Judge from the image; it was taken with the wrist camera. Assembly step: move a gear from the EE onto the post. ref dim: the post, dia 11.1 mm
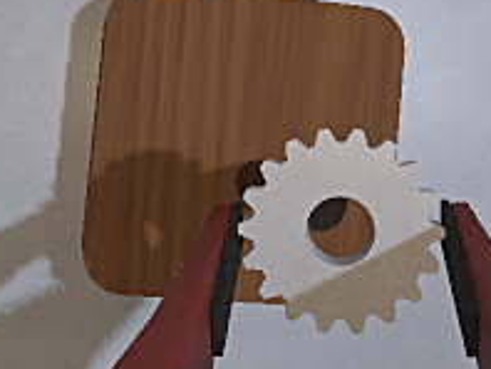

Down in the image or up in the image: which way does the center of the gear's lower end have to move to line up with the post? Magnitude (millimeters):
2.7 mm up

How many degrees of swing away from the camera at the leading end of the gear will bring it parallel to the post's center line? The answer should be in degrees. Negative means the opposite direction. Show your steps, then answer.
Leading end at (340, 224)
10 mm back along its center line: (340, 231)
If it were straight, that would be at (357, 231)
The difference has a component of 15.1 px toward the camera
At about 5.81 px/mm, that's 15.1 / 5.81 = 2.6 mm
Its back end leans asin(2.6 / 10) = 15° that way, so its leading end points away from the camera
Final answer: -15

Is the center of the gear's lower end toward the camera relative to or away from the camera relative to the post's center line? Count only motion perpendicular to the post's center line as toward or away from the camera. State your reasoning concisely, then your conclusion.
Leading end at (340, 224), post at (318, 201)
Gap along the axis ≈ 6.4 mm
Pushed straight on, it lands at (330, 221)
Its miss has a component of 17.7 px away from the camera
Scale that way ≈ 5.31 px/mm
Offset = 17.7 / 5.31 = 3.3 mm
Final answer: away
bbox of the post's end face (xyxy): [288, 170, 347, 231]
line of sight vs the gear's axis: 6 deg
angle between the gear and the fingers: 20 deg
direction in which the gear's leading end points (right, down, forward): [0.10, 0.05, 0.99]
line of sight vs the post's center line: 16 deg
